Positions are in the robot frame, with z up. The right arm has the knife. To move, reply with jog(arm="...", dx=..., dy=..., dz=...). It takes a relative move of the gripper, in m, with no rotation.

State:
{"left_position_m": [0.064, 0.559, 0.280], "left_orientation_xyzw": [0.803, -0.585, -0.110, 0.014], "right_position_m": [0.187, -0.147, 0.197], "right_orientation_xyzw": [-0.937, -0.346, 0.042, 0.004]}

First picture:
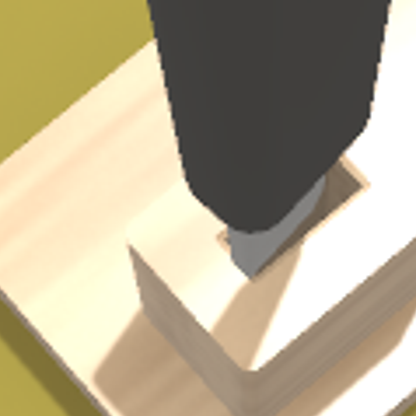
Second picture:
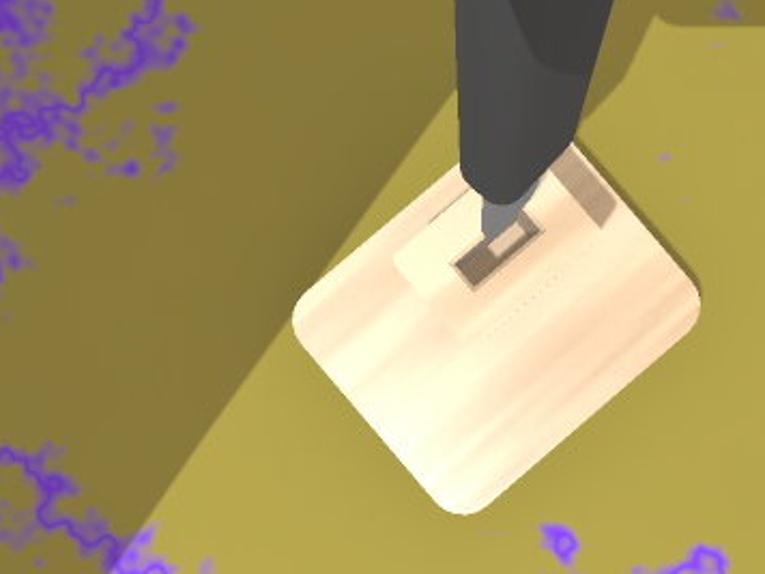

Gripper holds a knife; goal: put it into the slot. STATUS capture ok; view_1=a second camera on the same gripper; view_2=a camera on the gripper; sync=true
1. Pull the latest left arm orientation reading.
[0.803, -0.585, -0.110, 0.014]

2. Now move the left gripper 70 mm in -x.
jog(arm="left", dx=-0.070, dy=0.000, dz=0.000)
